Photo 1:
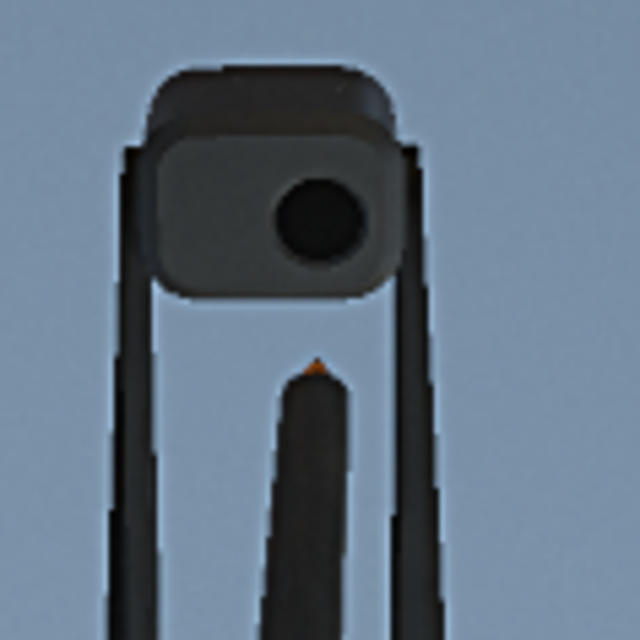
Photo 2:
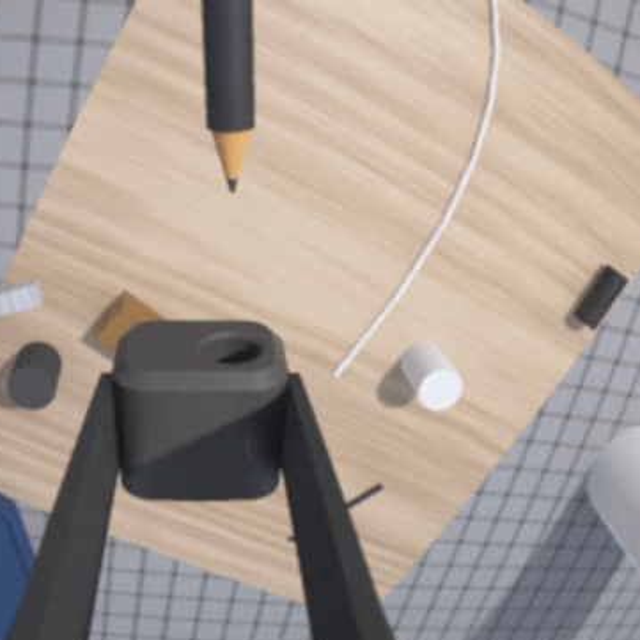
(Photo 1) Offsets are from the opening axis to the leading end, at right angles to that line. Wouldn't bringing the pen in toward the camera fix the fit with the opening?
Yes
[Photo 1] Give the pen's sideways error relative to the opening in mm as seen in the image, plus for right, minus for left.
-0.9 mm
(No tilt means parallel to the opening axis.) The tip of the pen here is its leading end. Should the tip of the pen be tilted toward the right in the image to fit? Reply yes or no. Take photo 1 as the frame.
no
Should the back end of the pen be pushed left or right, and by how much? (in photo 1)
Right, 3°
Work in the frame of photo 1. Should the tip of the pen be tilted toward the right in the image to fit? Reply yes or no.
no
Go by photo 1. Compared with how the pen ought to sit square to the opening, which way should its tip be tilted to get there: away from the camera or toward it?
Away from the camera
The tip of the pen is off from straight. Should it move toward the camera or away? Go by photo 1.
away
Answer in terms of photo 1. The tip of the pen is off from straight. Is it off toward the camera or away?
toward
